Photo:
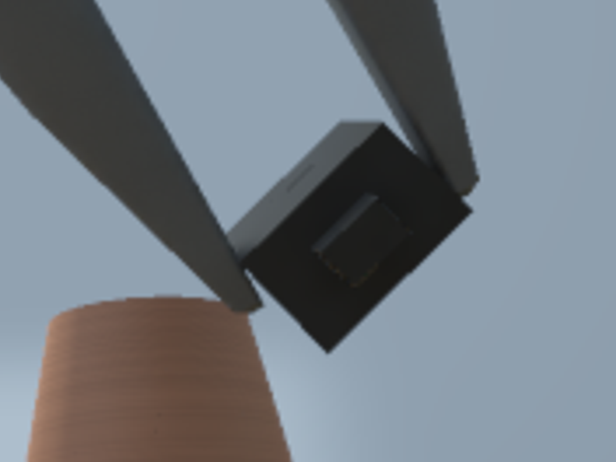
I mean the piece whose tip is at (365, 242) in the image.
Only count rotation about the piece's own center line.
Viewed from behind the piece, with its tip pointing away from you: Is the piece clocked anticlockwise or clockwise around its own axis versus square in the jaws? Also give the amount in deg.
clockwise, 15°
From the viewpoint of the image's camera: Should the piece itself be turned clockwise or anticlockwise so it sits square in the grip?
clockwise
